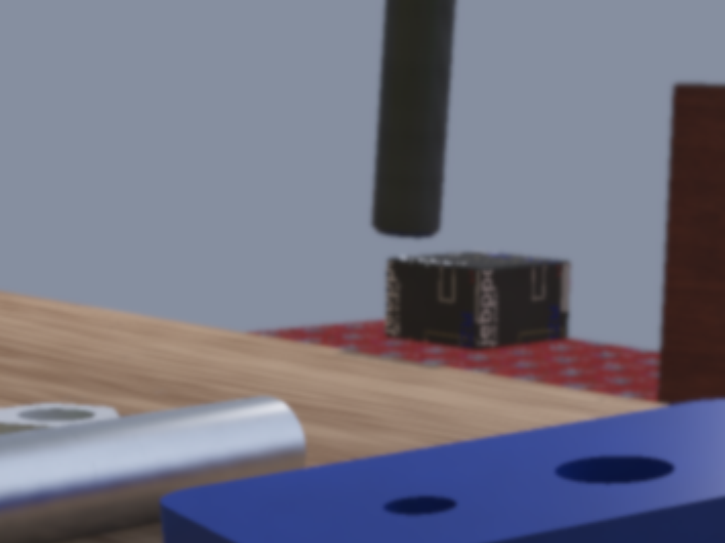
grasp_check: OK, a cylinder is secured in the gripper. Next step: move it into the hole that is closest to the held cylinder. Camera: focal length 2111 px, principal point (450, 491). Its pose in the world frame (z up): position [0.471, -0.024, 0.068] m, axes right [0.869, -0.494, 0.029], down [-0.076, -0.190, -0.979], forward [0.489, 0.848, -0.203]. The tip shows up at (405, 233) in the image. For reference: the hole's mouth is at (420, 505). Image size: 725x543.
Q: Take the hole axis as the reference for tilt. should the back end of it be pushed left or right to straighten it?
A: left

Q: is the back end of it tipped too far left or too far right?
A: right

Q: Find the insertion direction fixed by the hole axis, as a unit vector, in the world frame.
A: [0.09, 0.00, -1.00]

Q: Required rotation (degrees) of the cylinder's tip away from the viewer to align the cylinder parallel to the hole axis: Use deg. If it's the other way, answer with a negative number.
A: -1

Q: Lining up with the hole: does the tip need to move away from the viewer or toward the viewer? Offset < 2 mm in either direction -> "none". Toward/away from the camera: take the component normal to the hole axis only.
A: none

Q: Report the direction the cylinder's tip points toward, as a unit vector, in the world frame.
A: [-0.01, 0.07, -1.00]
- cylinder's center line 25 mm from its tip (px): (419, 14)
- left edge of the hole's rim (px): (382, 507)
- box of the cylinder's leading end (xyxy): [377, 229, 433, 238]
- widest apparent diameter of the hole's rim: 74 px
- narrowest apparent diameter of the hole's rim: 19 px
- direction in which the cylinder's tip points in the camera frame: [-0.07, 0.96, 0.25]
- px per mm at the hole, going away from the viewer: 2.1
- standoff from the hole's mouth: 33 mm
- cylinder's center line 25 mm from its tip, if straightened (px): (394, 14)
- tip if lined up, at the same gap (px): (406, 233)
